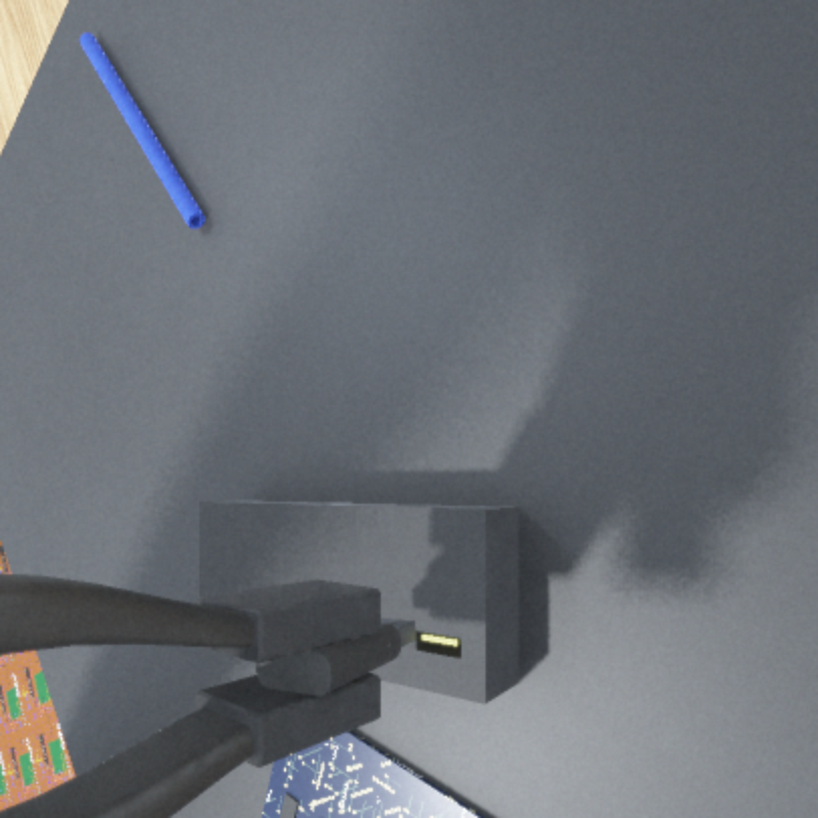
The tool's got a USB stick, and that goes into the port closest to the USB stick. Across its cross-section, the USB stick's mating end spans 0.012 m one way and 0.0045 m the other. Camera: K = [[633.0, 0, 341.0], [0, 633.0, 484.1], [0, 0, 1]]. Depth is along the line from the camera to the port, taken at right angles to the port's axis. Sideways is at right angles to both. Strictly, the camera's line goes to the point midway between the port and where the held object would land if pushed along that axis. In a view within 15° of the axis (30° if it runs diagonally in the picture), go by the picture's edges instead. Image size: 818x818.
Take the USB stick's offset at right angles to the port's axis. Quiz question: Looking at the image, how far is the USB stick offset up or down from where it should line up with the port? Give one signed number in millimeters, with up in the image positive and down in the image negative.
+6.9 mm
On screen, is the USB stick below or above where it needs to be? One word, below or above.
above
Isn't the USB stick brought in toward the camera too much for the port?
No
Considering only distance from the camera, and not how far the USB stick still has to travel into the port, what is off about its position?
It is too far from the camera
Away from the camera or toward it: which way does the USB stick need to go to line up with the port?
toward
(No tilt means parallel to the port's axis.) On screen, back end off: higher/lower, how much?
Lower, 2°
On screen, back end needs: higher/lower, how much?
Higher, 2°
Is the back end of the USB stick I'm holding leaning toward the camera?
Yes.
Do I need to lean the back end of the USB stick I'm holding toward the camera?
No.
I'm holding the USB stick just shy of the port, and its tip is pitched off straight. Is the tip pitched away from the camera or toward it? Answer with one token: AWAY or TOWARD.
AWAY
